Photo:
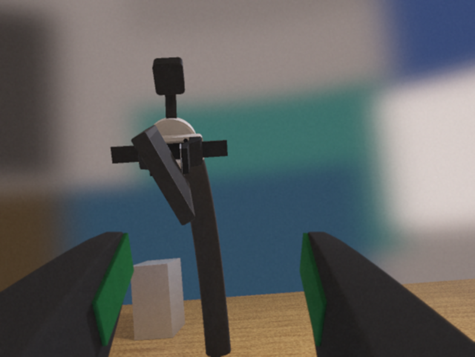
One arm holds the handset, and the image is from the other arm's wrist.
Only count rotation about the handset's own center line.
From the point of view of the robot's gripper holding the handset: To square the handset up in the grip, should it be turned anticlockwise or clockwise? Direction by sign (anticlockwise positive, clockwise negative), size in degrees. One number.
+25
